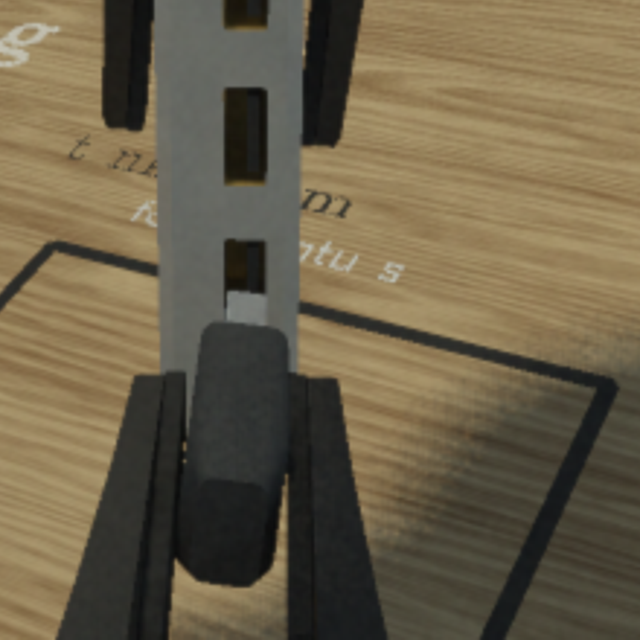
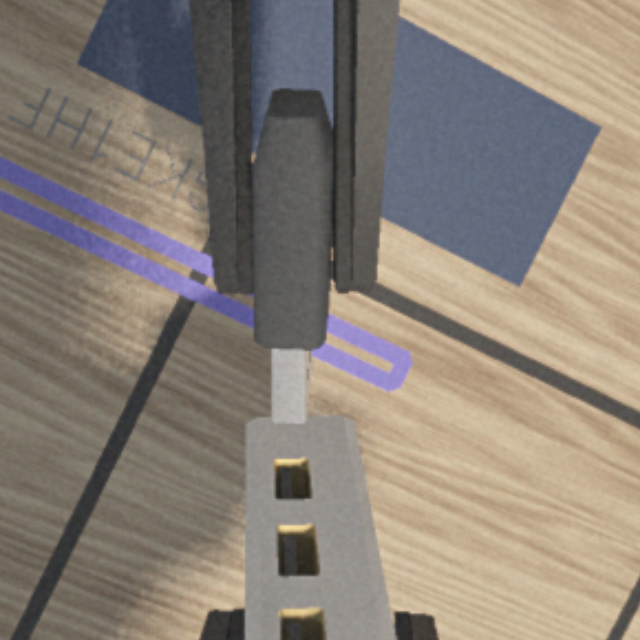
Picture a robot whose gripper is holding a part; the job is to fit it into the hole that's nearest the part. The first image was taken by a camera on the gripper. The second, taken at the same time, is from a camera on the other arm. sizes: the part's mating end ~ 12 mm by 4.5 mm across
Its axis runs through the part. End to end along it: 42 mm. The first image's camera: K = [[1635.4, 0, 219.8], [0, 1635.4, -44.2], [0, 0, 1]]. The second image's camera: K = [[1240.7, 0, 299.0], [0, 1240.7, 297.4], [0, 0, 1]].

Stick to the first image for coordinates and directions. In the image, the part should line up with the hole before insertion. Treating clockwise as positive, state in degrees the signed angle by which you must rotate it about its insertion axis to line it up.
-6°
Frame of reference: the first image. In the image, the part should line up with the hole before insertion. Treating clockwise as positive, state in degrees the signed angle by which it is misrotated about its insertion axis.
+6°
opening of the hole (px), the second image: (292, 478)
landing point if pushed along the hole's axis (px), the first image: (244, 286)
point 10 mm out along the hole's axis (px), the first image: (242, 333)
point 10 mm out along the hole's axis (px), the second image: (292, 411)
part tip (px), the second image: (292, 398)
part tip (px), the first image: (242, 343)
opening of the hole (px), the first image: (244, 285)
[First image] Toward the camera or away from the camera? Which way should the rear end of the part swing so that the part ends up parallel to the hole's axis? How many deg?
away, 11°
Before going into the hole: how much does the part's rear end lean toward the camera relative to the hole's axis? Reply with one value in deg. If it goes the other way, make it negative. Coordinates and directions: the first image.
11
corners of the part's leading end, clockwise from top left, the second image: (279, 373), (311, 375), (305, 425), (271, 423)
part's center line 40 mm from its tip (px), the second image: (294, 119)
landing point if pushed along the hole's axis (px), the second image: (292, 478)
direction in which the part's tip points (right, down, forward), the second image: [-0.01, 0.87, 0.49]
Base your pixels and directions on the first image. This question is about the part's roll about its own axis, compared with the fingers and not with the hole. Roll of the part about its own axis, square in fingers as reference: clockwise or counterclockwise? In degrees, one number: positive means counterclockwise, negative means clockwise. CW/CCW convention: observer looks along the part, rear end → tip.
-6
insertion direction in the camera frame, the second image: [0.00, 0.95, 0.31]
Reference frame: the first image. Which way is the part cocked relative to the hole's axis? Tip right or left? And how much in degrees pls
right, 1°
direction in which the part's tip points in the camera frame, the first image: [0.04, -0.16, 0.99]
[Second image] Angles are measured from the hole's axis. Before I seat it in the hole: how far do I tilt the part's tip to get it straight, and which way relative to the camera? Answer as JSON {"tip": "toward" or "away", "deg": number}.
{"tip": "toward", "deg": 11}
